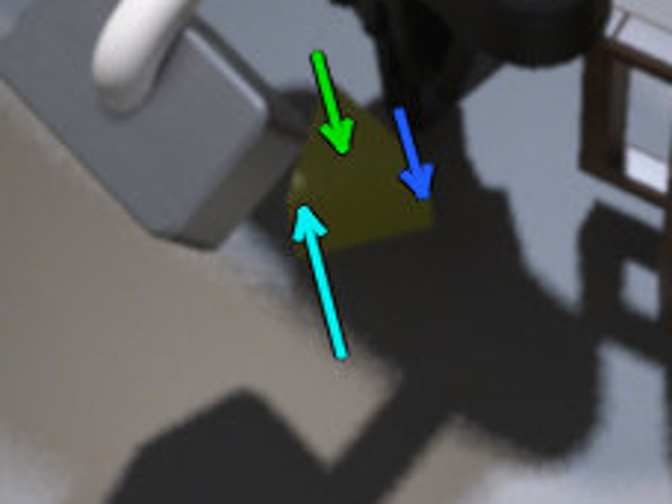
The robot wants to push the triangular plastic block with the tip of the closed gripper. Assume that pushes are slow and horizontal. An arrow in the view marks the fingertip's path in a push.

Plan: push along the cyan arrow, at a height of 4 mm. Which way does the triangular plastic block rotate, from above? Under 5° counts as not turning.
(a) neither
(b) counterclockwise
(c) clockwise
c

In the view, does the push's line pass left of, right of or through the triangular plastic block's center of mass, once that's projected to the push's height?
Left of it

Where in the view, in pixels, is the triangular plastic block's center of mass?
(351, 177)

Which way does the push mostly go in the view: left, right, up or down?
up

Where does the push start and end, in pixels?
From (341, 354) to (303, 211)
